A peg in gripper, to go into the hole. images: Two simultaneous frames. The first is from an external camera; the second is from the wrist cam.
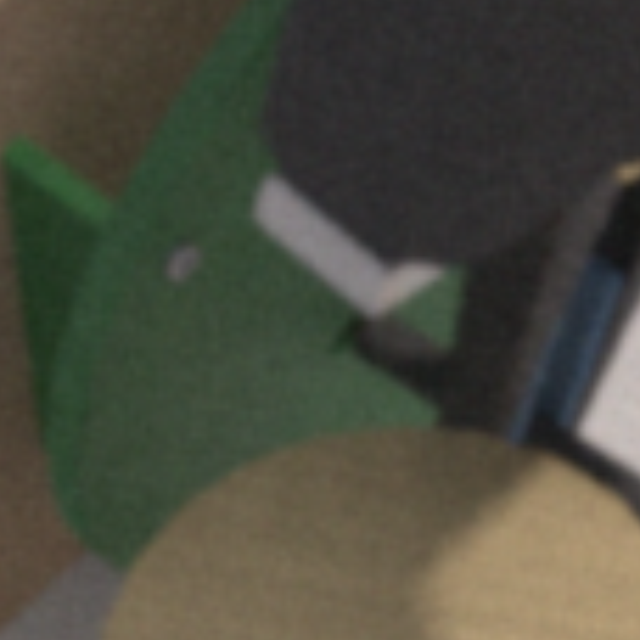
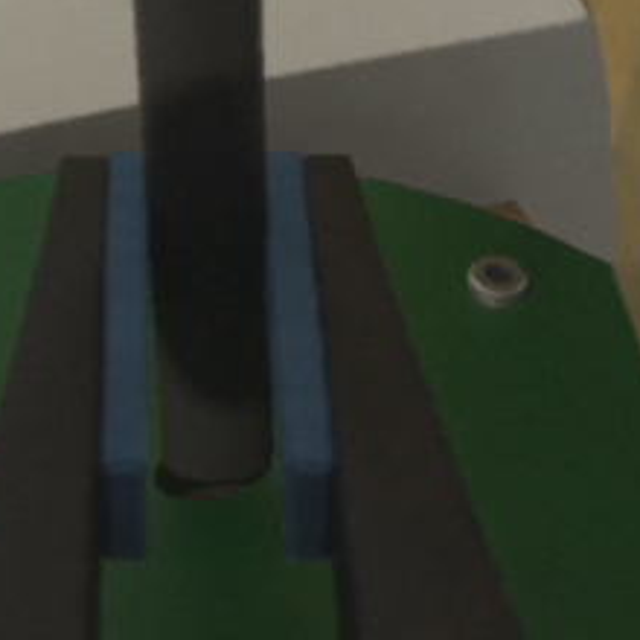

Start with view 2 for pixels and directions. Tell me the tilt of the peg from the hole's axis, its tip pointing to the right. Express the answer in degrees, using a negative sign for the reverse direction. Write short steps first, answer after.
Tip at [218, 455]
30 mm back along its center line: [202, 113]
If it were straight, that would be at [213, 90]
The difference has a component of 11.4 px to the left
At about 16.63 px/mm, that's 11.4 / 16.63 = 0.7 mm
Its rear end leans asin(0.7 / 30) = 1° that way, so its tip points to the right
Answer: 1

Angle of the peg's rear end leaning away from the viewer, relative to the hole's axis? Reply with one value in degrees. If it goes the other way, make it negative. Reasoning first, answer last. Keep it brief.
Tip at [218, 455]
30 mm back along its center line: [202, 113]
If it were straight, that would be at [213, 90]
The difference has a component of 22.4 px toward the viewer
At about 10.6 px/mm, that's 22.4 / 10.6 = 2.1 mm
Its rear end leans asin(2.1 / 30) = 4° that way, so its tip points away from the viewer
Answer: -4

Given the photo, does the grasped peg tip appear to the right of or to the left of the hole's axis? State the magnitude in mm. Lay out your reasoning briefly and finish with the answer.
Tip at [218, 455], hole at [214, 467]
Gap along the axis ≈ 2.2 mm
Pushed straight in, it lands at [218, 479]
Its miss has a component of 4.2 px to the right
Scale that way ≈ 14.89 px/mm
Offset = 4.2 / 14.89 = 0.3 mm
Answer: right, 0.3 mm

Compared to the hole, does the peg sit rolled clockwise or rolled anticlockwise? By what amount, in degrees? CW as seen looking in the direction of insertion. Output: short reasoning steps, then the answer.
Across its tip, its midline runs from [162, 457] to [273, 453]
Matched to the hole, that would run from [165, 470] to [270, 440]
So it's rolled about 17° clockwise
Answer: clockwise, 17 deg

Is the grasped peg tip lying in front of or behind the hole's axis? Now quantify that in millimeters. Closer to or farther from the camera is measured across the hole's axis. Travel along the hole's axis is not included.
in front, 1.0 mm

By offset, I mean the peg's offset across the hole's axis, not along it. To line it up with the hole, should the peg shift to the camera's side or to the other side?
the other side
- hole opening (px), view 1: [356, 327]
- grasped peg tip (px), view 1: [371, 333]
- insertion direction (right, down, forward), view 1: [-0.74, -0.60, 0.30]
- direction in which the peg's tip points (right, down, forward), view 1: [-0.77, -0.55, 0.34]
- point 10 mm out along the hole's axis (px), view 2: [212, 355]
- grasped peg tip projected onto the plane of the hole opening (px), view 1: [356, 321]

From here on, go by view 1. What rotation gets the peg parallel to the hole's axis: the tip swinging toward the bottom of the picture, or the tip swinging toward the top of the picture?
up

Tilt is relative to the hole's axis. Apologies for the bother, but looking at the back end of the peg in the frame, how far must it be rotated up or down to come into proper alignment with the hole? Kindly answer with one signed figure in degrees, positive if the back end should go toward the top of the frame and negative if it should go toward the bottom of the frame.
-4°
